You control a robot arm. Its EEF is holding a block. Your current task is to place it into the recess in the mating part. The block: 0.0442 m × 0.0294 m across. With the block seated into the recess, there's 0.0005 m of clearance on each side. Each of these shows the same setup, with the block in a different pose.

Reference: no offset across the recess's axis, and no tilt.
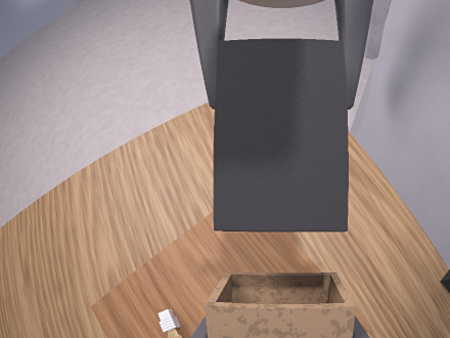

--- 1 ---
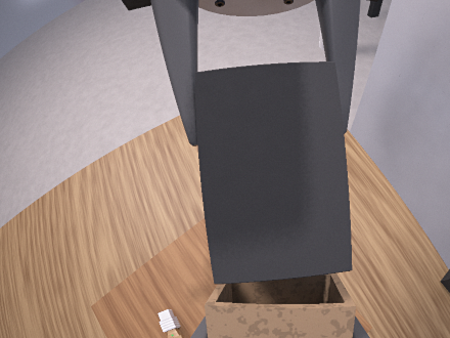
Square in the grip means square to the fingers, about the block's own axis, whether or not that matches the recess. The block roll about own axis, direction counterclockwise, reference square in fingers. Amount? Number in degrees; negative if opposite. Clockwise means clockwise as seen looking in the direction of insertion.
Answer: -5

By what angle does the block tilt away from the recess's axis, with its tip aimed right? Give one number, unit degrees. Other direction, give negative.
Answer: 5

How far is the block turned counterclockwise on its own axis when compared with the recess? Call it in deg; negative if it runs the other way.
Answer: 3

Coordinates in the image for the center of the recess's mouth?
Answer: x=280, y=288

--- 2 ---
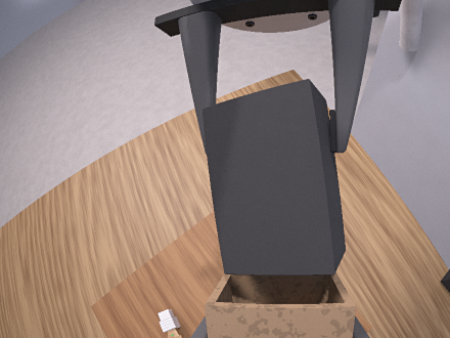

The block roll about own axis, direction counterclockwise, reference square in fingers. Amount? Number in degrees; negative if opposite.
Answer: -9

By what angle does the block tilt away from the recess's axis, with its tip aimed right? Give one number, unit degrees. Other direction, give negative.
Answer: 8

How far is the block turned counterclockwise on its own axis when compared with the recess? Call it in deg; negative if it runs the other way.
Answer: -20

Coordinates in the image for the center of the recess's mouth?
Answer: x=280, y=288

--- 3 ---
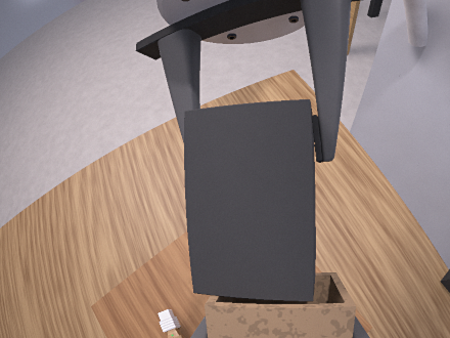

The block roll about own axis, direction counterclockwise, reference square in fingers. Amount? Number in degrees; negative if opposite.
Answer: 9

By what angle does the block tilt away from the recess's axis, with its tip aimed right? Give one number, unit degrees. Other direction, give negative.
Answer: 2

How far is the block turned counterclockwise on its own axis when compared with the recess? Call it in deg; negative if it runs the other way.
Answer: -8

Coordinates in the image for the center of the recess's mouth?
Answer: x=280, y=288
